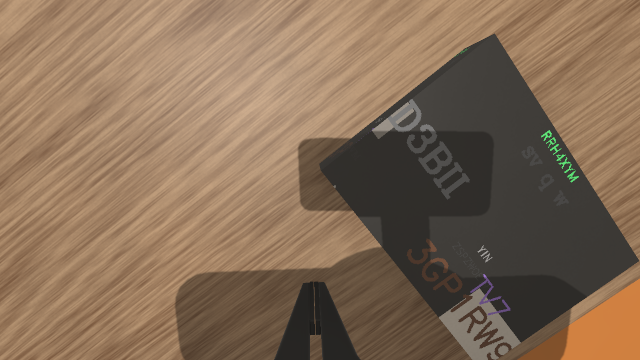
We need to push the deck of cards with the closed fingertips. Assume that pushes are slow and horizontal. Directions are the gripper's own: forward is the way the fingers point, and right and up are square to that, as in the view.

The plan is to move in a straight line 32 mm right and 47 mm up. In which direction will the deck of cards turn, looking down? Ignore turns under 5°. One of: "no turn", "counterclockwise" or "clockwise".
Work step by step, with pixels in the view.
The push goes from [313, 287] to [403, 157].
In the view, it goes mostly up.
The center of mass is at [472, 210]. Projected to the push's height, it's at [466, 207].
The push's line passes left of the center of mass.
Pushing up, left of the center of mass, turns it clockwise.
Answer: clockwise
